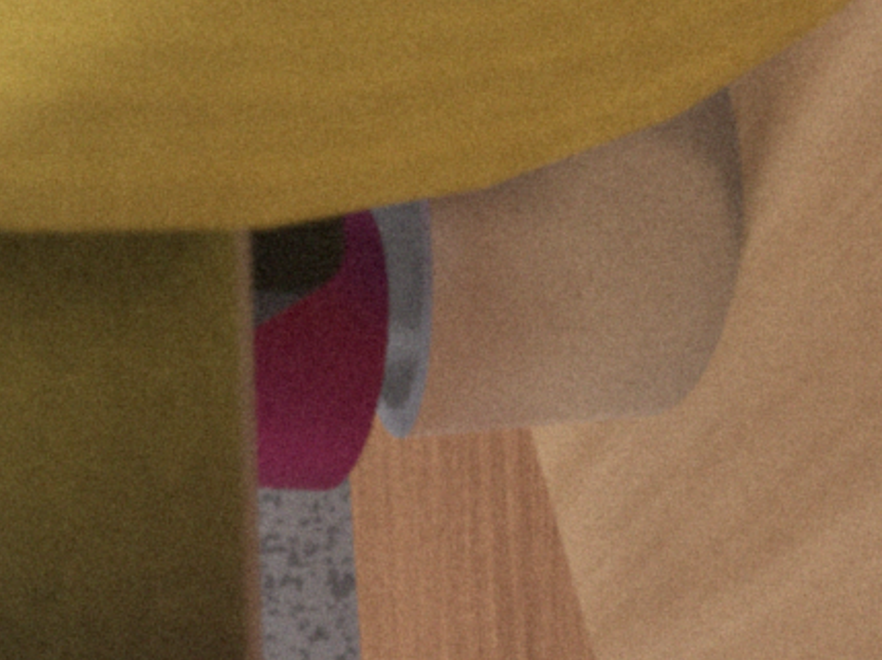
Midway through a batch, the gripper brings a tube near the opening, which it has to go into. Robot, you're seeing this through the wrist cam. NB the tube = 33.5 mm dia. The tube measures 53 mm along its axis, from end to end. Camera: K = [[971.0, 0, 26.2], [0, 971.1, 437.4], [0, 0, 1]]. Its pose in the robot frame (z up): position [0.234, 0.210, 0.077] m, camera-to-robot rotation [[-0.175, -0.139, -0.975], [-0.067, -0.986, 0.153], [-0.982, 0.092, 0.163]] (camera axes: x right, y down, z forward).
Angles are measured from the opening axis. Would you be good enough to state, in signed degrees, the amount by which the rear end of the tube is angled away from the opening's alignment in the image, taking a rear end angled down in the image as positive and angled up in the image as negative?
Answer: -9.6°
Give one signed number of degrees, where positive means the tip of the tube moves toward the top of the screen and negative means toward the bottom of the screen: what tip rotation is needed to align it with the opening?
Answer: 9.6
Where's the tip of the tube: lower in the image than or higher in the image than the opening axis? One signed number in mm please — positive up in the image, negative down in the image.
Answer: -10.9
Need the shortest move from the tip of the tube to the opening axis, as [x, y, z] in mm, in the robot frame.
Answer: [2.8, 10.6, 0.0]
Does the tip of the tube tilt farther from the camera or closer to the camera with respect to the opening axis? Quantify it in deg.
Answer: 10.6 deg farther
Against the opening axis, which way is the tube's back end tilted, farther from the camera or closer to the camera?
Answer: Closer
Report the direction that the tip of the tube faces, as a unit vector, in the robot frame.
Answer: [-0.22, -0.11, -0.97]
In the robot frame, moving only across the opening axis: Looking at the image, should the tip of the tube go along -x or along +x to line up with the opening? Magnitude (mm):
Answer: 2.8 mm +x
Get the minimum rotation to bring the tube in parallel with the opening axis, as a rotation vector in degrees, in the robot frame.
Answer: [7, -13, 0]
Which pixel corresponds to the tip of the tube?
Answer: (329, 345)
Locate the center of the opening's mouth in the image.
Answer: (380, 242)
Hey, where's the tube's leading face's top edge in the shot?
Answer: (342, 197)
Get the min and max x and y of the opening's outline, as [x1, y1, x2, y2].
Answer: [348, 64, 423, 408]
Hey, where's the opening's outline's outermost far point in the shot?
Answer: (350, 252)
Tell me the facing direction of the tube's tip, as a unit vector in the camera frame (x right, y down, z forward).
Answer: [1.00, 0.05, 0.04]
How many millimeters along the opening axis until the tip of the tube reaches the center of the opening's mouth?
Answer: 6.4 mm
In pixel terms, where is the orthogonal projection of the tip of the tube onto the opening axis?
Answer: (321, 249)
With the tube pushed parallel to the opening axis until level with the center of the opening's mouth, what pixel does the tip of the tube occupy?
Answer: (387, 339)
